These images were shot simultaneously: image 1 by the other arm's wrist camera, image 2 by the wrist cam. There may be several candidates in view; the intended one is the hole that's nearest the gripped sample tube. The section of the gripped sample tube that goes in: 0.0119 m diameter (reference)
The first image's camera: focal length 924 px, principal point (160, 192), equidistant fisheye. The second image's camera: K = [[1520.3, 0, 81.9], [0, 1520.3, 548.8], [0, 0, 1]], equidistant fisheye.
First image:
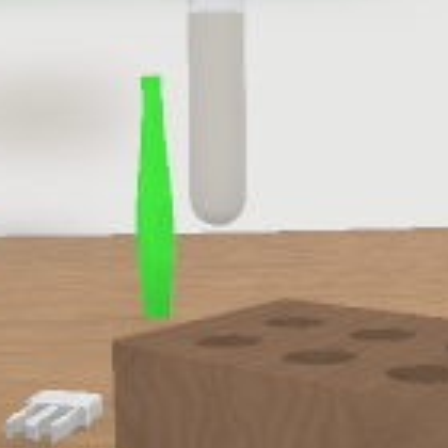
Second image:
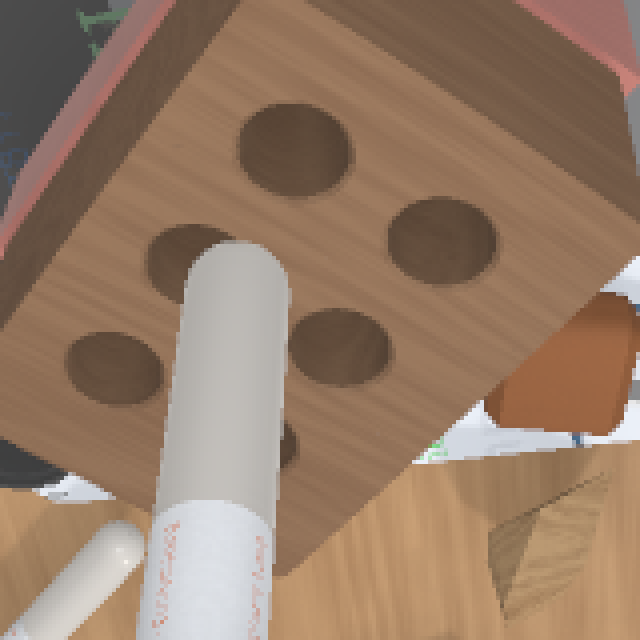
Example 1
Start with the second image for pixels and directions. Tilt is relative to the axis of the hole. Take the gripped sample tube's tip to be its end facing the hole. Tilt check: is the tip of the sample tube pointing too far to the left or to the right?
left
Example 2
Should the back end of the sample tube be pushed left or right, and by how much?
Left, 2.4°
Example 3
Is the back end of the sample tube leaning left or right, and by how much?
Right, 2.4°
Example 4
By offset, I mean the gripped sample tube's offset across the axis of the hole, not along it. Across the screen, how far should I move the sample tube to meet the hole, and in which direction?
4.5 mm to the right
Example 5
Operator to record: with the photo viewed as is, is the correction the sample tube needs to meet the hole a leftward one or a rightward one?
Rightward
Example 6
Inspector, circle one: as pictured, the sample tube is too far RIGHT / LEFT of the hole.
Left
